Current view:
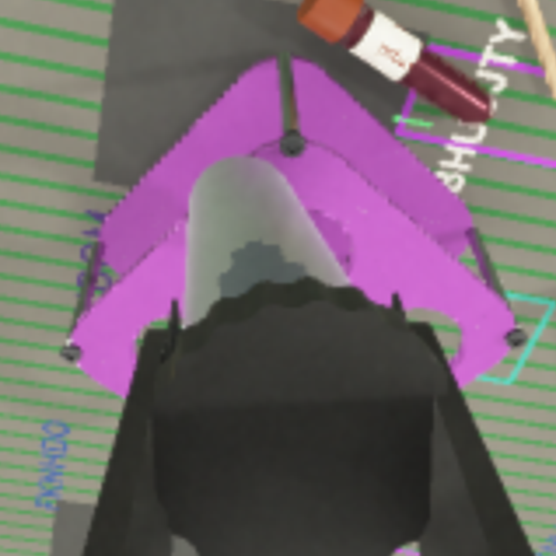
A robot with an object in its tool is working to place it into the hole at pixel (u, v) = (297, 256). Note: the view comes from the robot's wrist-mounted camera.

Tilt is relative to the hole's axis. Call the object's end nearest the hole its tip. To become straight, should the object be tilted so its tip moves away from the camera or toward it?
It should be tilted so its tip moves toward the camera.
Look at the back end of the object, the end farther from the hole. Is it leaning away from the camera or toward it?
Toward it
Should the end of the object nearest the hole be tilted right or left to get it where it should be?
right
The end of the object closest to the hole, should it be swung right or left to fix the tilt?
It should be swung right.
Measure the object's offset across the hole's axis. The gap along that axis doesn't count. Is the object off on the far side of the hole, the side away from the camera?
No
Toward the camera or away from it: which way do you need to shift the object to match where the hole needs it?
Away
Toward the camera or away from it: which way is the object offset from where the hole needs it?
Toward
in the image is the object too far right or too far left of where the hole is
too far left
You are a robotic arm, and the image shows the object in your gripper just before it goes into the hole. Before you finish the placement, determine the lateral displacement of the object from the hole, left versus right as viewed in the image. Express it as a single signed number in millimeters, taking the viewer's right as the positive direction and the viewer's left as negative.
-15.0 mm
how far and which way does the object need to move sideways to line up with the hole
15.0 mm right
